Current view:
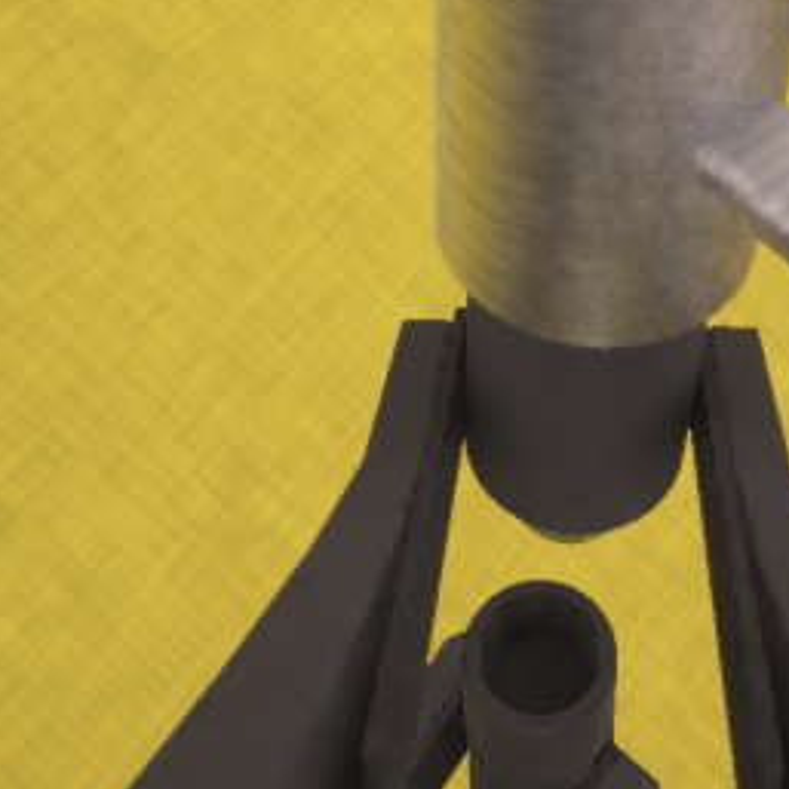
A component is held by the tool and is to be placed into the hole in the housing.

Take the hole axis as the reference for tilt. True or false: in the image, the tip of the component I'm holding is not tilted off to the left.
False
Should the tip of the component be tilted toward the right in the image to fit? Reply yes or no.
yes
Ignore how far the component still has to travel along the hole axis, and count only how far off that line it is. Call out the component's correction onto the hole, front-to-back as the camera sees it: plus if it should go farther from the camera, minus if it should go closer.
-1.0 mm
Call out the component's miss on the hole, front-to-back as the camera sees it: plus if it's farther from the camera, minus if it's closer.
+1.0 mm
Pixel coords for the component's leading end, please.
(568, 490)
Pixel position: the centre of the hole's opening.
(539, 651)
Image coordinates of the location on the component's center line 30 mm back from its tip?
(600, 175)
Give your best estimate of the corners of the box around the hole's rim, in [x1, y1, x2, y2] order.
[477, 591, 601, 715]
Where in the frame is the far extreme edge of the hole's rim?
(539, 591)
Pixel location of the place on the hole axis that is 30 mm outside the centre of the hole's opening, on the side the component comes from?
(537, 400)
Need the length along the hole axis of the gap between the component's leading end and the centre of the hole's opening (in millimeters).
18.8 mm
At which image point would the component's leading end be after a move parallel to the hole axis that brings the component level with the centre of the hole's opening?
(567, 637)
